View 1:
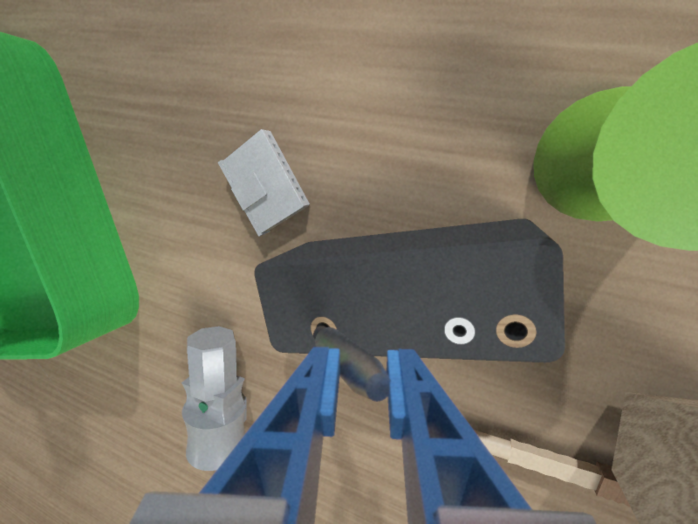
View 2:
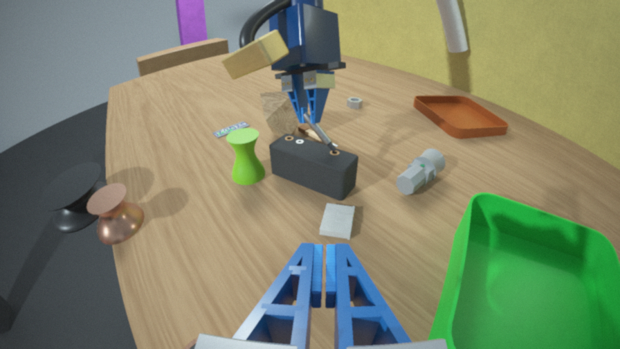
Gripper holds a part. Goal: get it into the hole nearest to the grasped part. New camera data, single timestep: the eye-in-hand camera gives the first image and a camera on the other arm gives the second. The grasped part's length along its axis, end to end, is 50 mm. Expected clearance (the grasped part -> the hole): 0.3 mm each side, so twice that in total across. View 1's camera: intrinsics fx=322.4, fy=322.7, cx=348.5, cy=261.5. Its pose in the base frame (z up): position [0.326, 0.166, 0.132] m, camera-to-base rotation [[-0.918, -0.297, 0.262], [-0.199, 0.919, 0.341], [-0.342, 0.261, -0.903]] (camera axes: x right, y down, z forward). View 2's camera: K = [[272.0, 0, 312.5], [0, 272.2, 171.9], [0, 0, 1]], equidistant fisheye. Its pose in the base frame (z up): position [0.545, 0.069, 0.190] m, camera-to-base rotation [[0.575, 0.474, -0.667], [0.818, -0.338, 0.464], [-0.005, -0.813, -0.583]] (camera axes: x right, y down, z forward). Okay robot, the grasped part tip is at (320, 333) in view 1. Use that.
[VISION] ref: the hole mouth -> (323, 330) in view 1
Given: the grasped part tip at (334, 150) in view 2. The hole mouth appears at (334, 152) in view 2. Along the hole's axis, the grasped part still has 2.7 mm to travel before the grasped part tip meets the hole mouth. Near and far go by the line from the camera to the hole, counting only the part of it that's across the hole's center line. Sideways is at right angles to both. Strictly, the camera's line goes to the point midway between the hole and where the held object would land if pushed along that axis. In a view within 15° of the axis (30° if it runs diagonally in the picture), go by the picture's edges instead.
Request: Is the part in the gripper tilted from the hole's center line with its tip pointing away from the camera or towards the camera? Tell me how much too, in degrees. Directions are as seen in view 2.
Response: 11.9 degrees towards
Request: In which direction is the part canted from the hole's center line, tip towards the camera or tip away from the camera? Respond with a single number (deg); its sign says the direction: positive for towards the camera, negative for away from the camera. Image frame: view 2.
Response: 11.9
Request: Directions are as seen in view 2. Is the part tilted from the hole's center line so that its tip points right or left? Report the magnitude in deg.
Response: 39.9 degrees right
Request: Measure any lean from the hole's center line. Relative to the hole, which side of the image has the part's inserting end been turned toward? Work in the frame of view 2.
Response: Right
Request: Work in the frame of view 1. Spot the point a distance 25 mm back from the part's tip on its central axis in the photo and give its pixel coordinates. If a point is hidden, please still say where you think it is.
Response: (341, 352)
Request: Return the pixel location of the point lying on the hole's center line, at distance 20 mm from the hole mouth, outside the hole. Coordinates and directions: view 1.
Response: (295, 360)
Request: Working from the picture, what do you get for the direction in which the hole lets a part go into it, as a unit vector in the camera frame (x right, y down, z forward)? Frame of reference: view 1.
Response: [0.34, -0.26, 0.90]
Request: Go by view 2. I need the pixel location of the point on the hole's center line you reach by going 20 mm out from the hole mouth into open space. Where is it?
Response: (335, 136)
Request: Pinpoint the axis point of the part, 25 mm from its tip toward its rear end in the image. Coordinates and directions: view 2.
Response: (320, 132)
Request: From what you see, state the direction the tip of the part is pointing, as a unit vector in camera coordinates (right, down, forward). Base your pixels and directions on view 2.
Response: [0.63, 0.73, 0.26]
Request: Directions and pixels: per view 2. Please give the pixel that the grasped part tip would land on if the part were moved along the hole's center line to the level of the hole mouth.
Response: (334, 152)
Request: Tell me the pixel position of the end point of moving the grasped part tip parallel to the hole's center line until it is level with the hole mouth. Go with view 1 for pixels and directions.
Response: (323, 330)
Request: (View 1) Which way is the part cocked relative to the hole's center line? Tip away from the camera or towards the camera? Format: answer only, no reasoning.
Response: away
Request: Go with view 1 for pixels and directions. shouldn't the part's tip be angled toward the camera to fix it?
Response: yes
